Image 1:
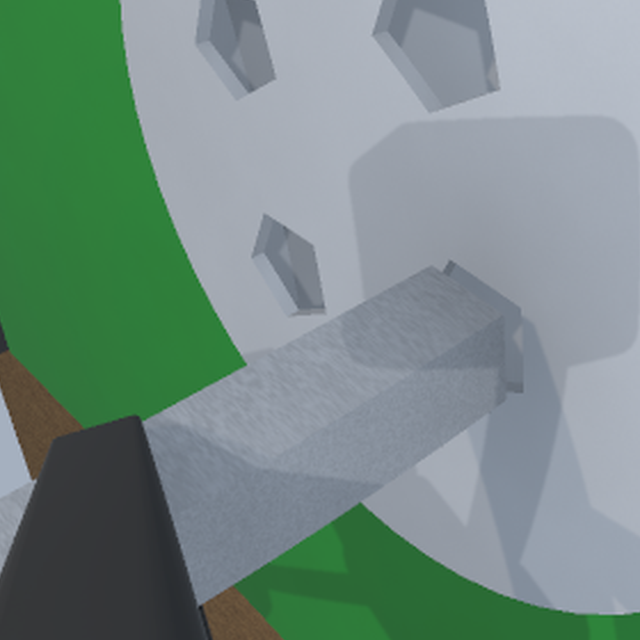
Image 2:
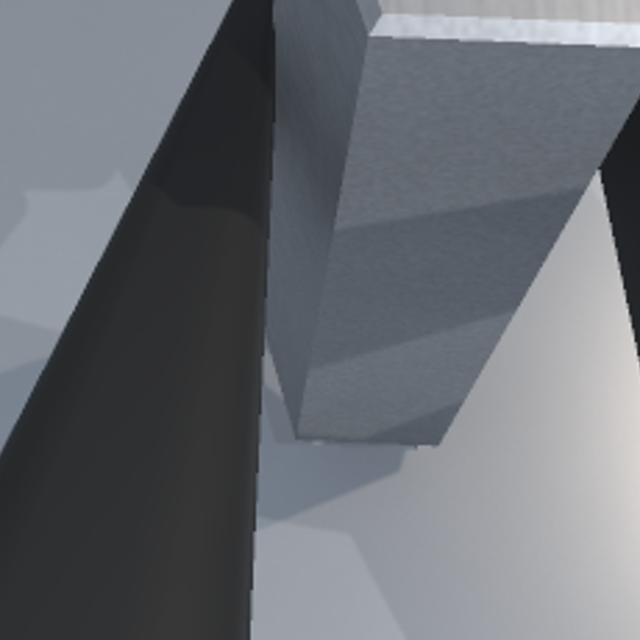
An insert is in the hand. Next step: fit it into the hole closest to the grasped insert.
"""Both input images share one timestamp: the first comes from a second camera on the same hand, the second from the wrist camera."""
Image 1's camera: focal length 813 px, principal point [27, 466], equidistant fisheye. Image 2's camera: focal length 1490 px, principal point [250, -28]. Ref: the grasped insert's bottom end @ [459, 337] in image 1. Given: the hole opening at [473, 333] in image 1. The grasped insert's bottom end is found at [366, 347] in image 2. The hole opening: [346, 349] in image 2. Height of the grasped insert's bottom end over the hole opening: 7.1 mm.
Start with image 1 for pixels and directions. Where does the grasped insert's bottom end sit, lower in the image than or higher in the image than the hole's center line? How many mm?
1.0 mm higher
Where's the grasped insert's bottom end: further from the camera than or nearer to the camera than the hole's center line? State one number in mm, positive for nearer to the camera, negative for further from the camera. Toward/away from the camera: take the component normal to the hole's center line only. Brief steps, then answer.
Image 1: tip at [459, 337], hole at [473, 333]
Image 2: tip at [366, 347], hole at [346, 349]
Let g be the gap along the axis, d the offset away from image 1's camera, and s the offset downward in image 1
s ≈ -1.0 mm
In image 1 it looks 3.4 mm out along the axis: 0.74 g + 0.67 d = 3.4
In image 2 it looks 2.8 mm across the axis (right is positive): -0.8 d - 0.6 s = 2.8
Solving: g = 7.1 mm, d = -2.7 mm
So: +2.7
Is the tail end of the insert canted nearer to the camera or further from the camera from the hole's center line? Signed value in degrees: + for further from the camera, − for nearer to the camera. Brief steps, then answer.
If it were straight, the insert would be seen about 49° from end-on
It's seen about 49° from end-on
Its tail end leans 49 - 49 = 0°
So: 0
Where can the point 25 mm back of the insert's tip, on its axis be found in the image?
[386, 383]
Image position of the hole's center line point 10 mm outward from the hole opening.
[447, 350]
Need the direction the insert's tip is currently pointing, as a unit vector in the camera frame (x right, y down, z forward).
[0.87, -0.46, 0.18]
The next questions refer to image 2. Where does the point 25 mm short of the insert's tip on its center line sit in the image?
[381, 298]
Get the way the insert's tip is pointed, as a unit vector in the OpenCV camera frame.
[-0.01, 0.49, 0.87]
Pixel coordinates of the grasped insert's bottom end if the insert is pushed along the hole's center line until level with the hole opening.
[362, 359]
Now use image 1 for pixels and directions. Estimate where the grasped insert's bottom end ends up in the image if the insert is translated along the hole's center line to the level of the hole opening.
[478, 325]
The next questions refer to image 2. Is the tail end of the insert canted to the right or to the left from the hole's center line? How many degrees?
0°
